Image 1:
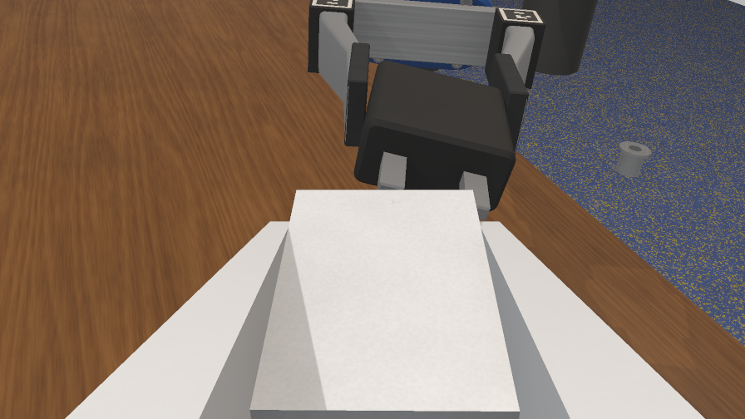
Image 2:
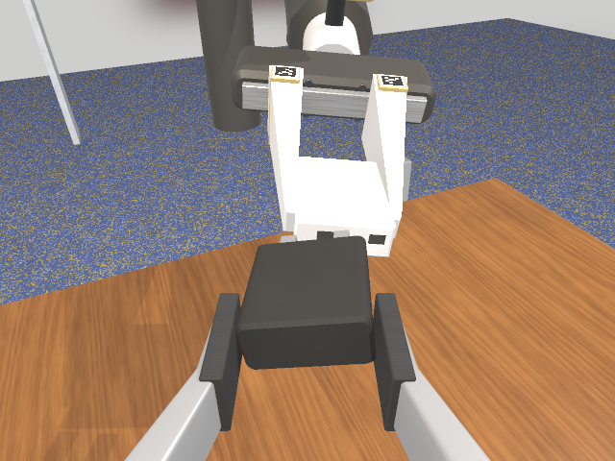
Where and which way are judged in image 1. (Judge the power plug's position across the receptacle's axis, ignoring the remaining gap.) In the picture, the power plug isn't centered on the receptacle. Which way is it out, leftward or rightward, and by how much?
Rightward, 15.1 mm

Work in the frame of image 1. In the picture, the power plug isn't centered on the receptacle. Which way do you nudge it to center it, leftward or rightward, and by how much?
Leftward, 15.1 mm

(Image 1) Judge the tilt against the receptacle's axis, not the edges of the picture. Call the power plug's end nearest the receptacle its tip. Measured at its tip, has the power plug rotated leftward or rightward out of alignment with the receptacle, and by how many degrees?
Leftward, 3.7°

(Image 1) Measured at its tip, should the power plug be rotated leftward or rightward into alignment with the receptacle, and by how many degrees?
Rightward, 3.7°
